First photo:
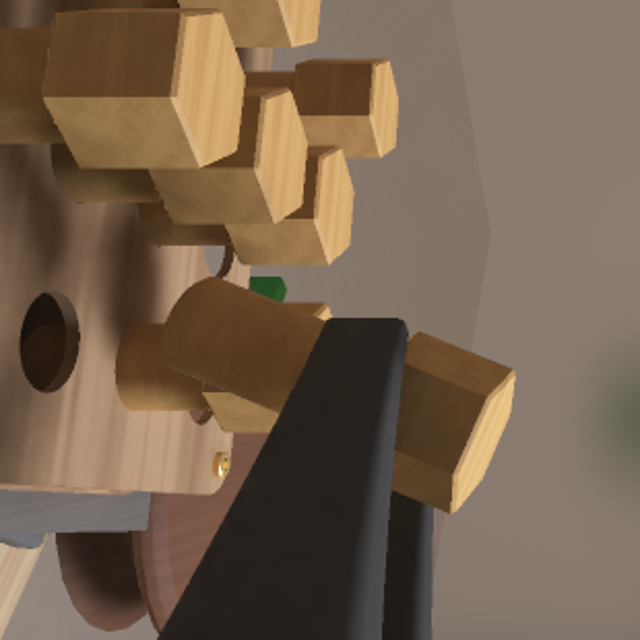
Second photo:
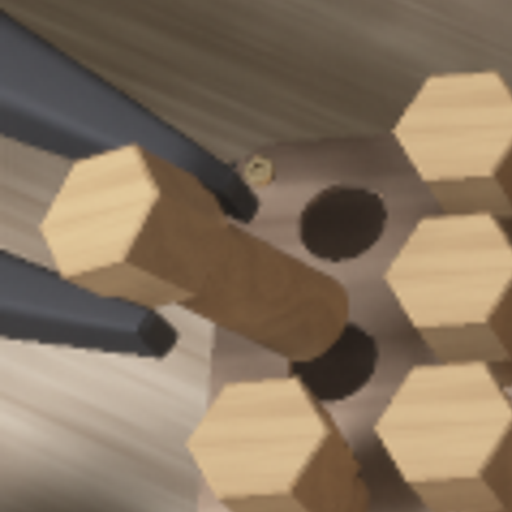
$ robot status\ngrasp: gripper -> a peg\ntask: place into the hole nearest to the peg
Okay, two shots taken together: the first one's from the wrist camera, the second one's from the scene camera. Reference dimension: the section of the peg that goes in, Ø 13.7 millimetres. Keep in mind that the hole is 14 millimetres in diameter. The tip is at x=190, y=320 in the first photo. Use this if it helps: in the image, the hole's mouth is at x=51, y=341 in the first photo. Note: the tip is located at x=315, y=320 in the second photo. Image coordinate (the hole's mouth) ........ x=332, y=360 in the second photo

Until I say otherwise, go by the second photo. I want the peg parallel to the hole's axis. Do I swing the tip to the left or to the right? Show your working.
Tip at x=315, y=320
30 mm back along its center line: x=173, y=248
If it were straight, that would be at x=247, y=235
The difference has a component of 77.7 px to the left
At about 7.04 px/mm, that's 77.7 / 7.04 = 11.0 mm
Its tail end leans asin(11.0 / 30) = 22° that way, so its tip points to the right
Final answer: Left

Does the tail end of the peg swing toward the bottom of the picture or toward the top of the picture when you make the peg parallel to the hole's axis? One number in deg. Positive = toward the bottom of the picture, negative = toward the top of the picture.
-2
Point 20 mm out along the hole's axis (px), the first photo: x=198, y=341
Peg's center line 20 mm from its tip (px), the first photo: x=320, y=373
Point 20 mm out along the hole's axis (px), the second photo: x=290, y=309
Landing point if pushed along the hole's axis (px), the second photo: x=352, y=366
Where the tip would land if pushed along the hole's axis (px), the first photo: x=60, y=320

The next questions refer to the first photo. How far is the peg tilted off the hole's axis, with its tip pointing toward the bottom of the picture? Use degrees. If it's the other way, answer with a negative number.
-21
